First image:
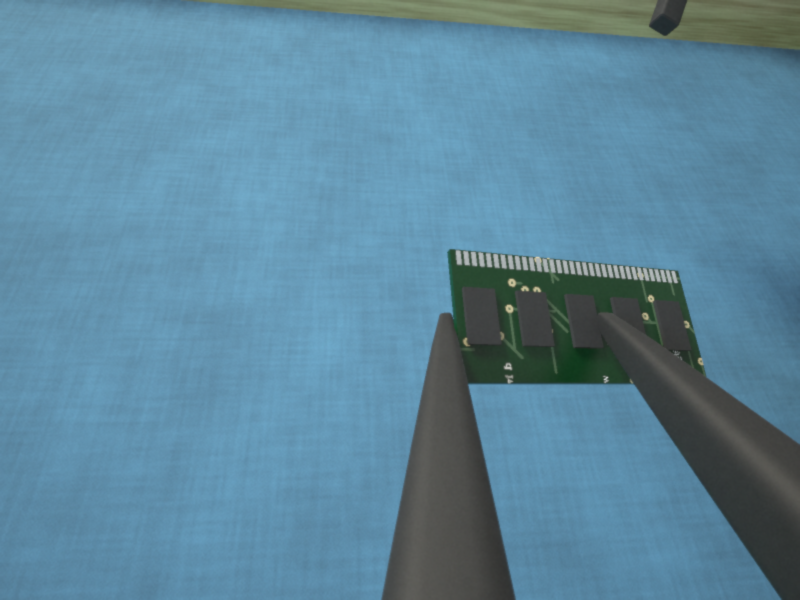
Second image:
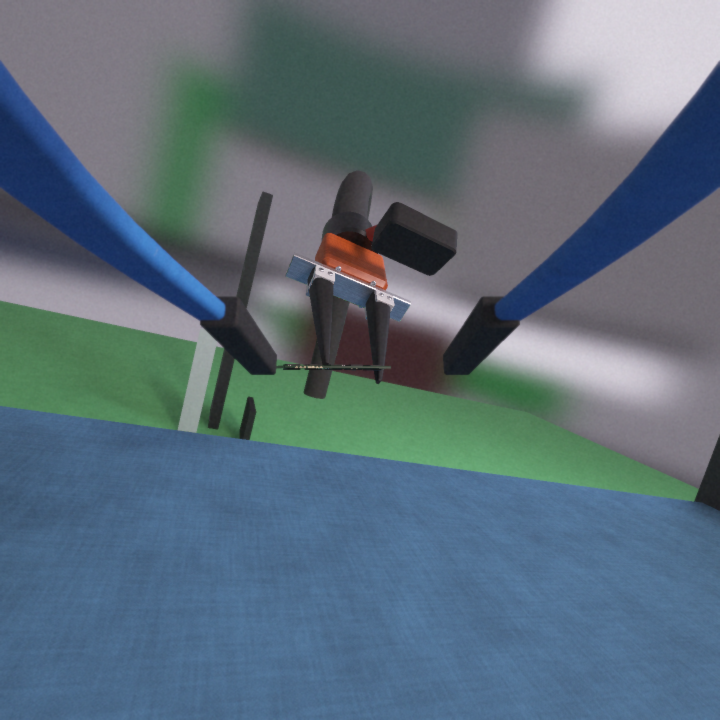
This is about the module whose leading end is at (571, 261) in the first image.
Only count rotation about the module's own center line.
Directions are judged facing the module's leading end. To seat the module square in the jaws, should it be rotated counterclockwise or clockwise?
Clockwise
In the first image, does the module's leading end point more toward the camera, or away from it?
Away
